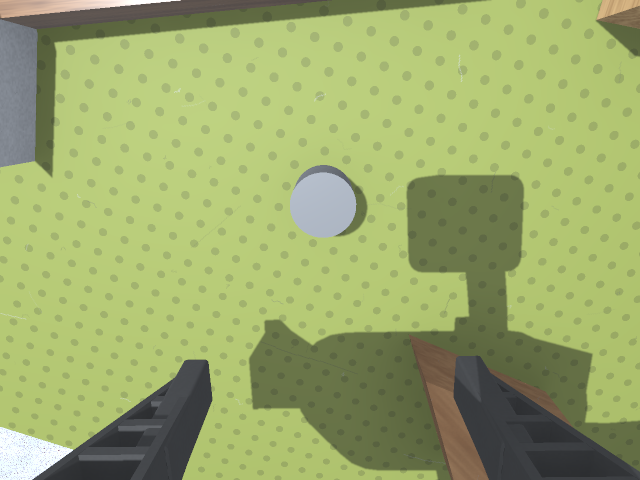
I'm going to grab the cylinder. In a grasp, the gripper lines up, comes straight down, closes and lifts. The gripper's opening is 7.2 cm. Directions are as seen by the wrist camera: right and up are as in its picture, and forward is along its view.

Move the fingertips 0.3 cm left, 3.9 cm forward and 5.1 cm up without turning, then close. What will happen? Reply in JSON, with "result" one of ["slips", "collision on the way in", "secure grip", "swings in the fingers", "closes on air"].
{"result": "secure grip"}
